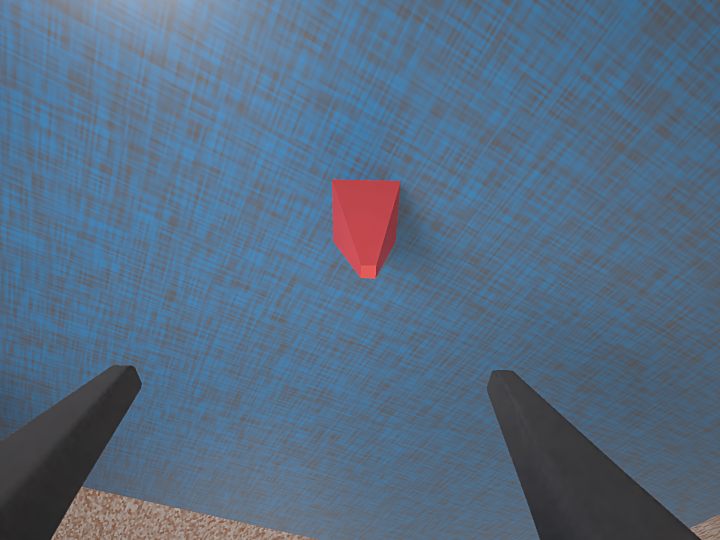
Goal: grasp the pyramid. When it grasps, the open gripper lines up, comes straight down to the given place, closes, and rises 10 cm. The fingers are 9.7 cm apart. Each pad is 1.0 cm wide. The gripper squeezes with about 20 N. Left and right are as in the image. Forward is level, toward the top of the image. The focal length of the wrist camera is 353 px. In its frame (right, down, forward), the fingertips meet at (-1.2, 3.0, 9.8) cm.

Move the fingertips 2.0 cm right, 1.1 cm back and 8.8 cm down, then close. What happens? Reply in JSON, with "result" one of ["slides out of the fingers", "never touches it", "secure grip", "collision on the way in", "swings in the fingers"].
{"result": "secure grip"}

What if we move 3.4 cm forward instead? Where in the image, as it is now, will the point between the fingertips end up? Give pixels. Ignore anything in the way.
(305, 275)

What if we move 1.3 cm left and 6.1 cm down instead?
(298, 265)
